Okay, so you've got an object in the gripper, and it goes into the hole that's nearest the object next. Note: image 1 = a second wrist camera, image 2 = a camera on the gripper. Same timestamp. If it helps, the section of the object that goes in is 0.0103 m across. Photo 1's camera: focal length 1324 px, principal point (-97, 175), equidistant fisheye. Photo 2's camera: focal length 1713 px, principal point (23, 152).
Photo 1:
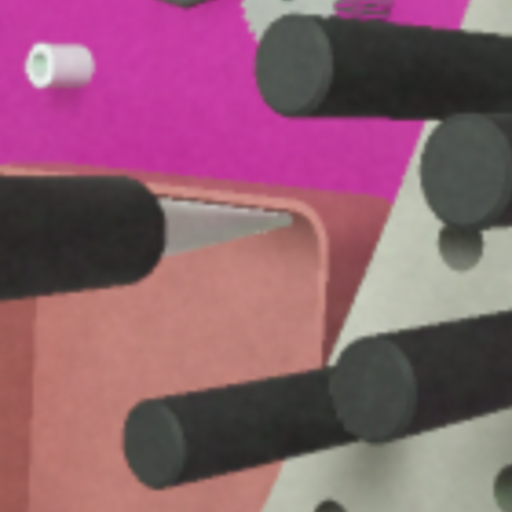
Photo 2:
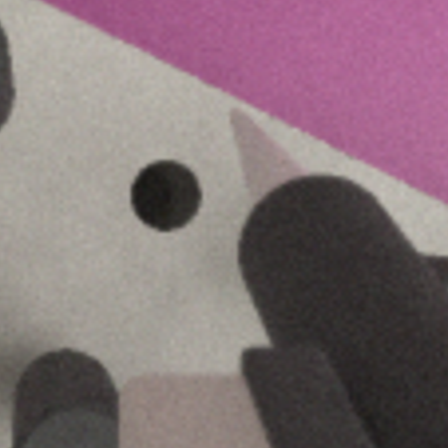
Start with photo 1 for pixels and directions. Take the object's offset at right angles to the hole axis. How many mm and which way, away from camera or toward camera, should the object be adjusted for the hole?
9.6 mm toward the camera.
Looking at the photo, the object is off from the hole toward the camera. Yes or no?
No
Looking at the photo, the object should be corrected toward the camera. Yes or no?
Yes
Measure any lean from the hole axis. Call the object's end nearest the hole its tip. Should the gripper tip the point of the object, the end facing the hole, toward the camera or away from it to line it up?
Toward the camera
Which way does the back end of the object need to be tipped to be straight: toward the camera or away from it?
The back end needs to be tipped away from the camera.
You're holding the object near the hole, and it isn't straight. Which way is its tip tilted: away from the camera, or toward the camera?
away
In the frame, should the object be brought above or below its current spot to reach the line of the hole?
Below
